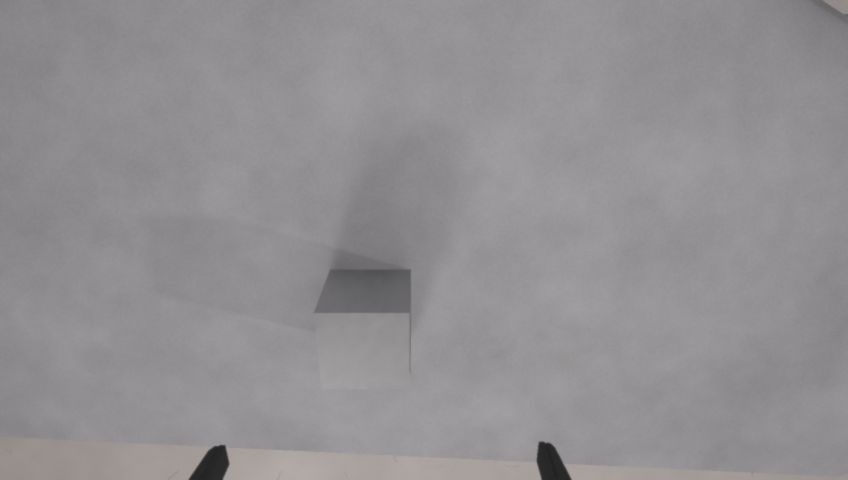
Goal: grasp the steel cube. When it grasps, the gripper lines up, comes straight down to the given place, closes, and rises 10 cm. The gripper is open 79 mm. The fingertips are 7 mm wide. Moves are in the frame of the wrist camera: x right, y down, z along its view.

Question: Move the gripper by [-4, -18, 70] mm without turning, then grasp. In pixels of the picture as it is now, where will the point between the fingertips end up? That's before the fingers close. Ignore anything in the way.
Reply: [388, 329]

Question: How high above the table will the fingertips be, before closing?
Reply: 13 mm

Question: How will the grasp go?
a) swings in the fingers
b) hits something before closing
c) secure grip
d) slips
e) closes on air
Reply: c
